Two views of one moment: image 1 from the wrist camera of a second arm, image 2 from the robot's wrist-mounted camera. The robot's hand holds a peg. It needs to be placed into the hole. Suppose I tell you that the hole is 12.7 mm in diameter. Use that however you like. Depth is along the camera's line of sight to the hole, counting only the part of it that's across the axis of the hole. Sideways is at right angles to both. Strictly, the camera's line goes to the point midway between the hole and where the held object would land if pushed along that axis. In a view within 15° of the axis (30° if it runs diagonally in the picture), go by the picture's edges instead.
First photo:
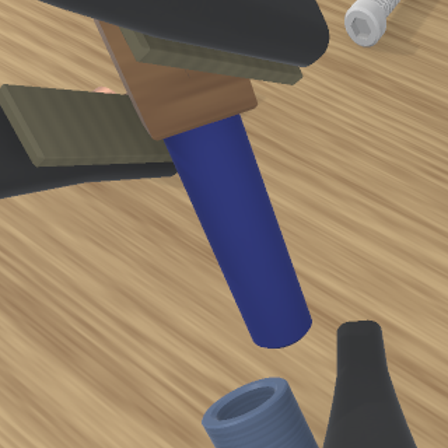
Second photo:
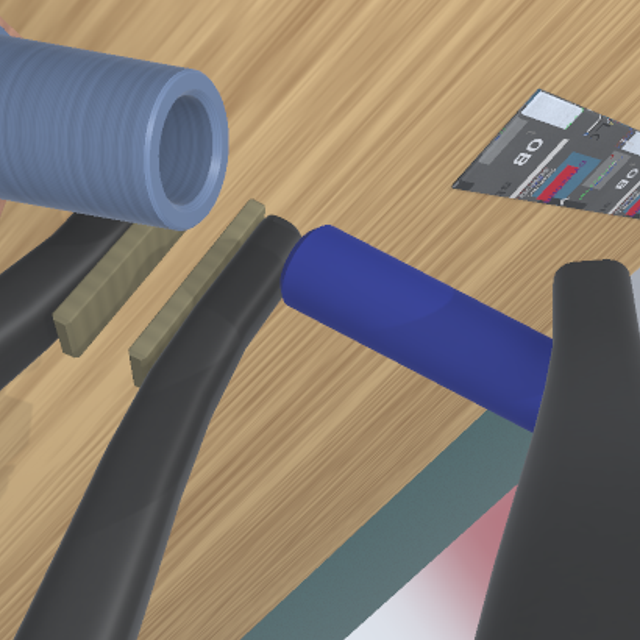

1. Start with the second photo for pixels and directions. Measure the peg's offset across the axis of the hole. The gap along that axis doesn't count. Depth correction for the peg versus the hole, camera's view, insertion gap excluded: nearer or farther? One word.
nearer

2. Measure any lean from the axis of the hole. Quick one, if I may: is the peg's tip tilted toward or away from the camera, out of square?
Away

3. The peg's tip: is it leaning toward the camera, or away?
away

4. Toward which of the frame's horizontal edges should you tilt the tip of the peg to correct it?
Toward the bottom edge

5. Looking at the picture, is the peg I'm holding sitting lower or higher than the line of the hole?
lower
